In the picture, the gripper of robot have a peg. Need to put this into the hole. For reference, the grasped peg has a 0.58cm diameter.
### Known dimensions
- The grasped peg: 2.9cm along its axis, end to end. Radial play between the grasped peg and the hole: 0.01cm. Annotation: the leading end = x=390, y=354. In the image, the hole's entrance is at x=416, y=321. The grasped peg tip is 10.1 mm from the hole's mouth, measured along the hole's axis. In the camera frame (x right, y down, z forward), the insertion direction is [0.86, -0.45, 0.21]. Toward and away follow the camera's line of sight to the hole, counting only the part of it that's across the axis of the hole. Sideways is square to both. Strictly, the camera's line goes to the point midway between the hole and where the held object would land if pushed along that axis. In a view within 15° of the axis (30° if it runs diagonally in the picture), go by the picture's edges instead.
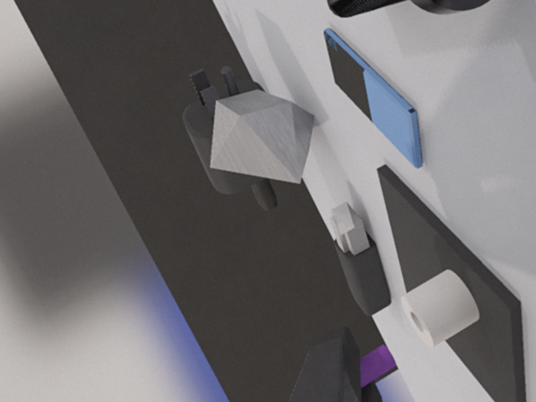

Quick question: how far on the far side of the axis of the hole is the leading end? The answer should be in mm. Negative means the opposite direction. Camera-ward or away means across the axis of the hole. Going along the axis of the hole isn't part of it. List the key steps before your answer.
Leading end at x=390, y=354, hole at x=416, y=321
Gap along the axis ≈ 10.1 mm
Pushed straight in, it lands at x=424, y=333
Its miss has a component of 0.5 px to the near side
Scale that way ≈ 0.84 px/mm
Offset = 0.5 / 0.84 = 0.6 mm
Answer: -0.6

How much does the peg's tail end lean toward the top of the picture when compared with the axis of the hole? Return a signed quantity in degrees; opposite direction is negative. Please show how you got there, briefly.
Leading end at x=390, y=354
10 mm back along its center line: x=355, y=376
If it were straight, that would be at x=355, y=375
The difference has a component of 1.1 px toward the bottom of the picture
At about 4.29 px/mm, that's 1.1 / 4.29 = 0.3 mm
Its tail end leans asin(0.3 / 10) = 2° that way, so its leading end points toward the top of the picture
Answer: -2
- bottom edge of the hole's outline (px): x=423, y=332
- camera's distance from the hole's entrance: 17.5 cm
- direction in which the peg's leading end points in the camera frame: [0.85, -0.47, 0.23]
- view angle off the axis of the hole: 78°
